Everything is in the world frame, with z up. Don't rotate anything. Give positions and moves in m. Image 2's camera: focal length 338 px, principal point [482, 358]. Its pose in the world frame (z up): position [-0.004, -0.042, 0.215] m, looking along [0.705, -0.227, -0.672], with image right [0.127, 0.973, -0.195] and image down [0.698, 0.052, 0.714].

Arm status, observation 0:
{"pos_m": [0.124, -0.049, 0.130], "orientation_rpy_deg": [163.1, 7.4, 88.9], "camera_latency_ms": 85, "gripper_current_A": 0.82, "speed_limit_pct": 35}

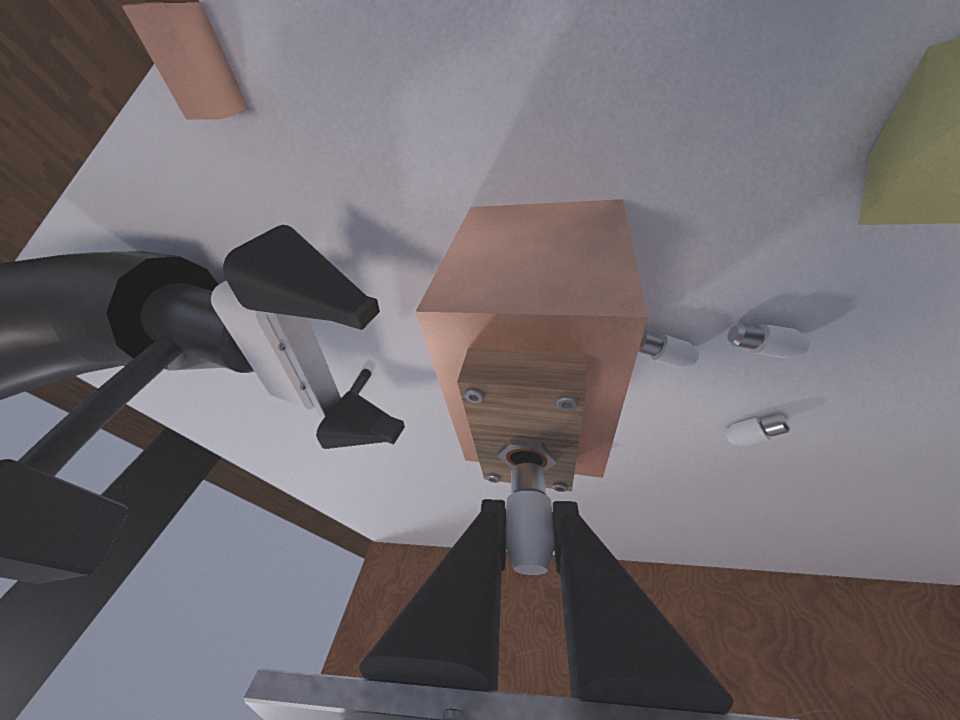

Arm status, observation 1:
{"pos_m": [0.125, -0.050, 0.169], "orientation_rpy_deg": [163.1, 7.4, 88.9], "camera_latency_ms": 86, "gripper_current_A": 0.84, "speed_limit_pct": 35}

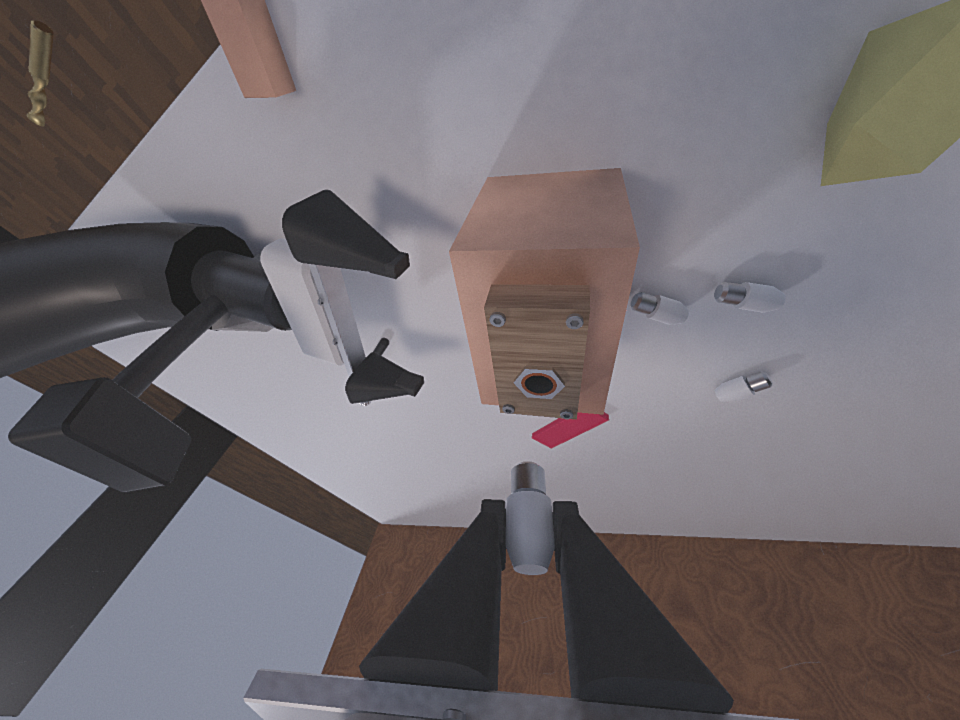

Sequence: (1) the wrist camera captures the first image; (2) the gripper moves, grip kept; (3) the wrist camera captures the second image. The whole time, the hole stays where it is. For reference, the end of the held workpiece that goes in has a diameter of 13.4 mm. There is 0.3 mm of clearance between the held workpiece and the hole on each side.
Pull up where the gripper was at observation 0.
[0.124, -0.049, 0.130]

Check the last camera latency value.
86 ms

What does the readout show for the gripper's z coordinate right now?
0.169 m
